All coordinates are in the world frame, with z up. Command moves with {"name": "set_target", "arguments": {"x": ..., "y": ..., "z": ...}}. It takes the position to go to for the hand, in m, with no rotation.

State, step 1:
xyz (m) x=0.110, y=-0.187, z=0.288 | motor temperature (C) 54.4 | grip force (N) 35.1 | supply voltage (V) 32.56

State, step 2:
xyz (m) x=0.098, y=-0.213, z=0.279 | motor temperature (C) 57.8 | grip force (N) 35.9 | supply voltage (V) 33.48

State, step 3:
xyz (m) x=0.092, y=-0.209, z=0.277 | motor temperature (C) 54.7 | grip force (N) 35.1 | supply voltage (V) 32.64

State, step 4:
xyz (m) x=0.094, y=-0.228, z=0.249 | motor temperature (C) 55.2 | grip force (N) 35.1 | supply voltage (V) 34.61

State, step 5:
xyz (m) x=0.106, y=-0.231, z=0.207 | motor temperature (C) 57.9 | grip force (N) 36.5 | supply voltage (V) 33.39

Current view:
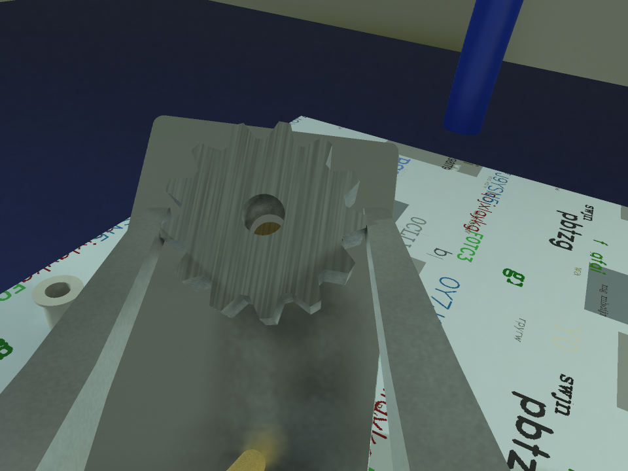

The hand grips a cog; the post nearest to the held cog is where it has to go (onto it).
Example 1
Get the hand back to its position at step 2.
{"name": "set_target", "arguments": {"x": 0.098, "y": -0.213, "z": 0.279}}
